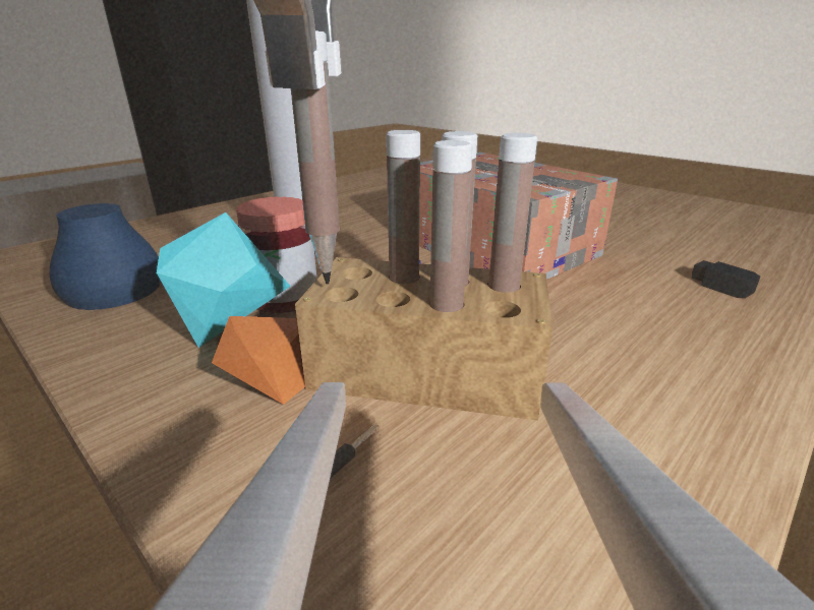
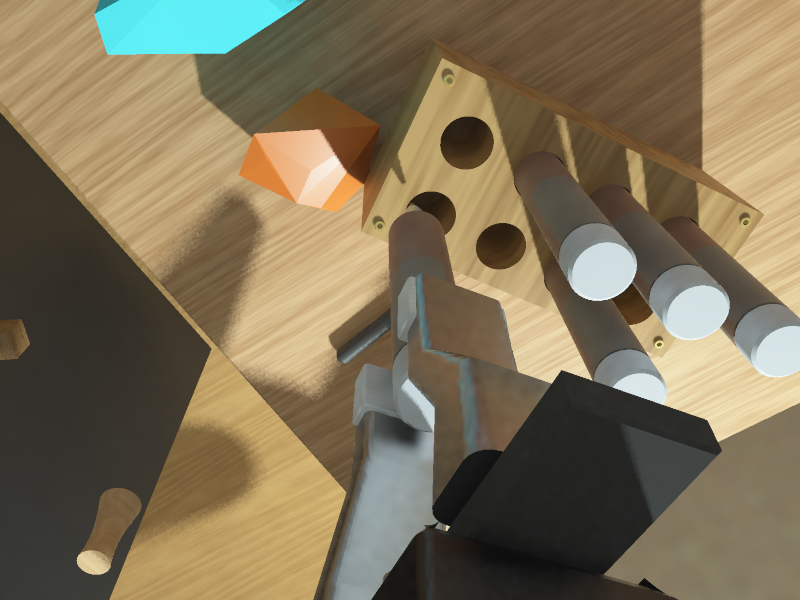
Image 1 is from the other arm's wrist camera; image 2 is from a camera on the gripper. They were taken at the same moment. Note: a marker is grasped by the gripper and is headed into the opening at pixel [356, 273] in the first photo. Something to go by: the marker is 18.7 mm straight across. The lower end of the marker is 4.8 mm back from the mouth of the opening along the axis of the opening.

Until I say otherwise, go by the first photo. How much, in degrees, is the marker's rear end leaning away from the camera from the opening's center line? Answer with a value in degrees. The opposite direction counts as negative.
0
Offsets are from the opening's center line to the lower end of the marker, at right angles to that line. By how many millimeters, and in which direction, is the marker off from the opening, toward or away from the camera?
23 mm toward the camera
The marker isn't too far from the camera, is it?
No, it isn't.
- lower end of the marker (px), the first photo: x=327, y=283
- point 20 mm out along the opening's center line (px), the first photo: x=355, y=243
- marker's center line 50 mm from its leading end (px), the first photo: x=320, y=199
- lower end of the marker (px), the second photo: x=412, y=205
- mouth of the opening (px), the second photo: x=467, y=143
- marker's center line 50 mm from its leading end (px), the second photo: x=418, y=257
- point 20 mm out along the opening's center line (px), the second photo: x=473, y=158
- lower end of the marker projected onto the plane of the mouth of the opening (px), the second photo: x=411, y=200
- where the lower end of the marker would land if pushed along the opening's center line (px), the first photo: x=328, y=291
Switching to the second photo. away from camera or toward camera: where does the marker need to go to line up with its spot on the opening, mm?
toward camera, 16 mm
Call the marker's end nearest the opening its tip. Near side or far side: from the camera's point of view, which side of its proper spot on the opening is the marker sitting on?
Far side
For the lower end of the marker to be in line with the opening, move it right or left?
right
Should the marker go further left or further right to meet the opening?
right
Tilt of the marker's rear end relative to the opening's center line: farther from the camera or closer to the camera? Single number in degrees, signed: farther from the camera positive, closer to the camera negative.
0
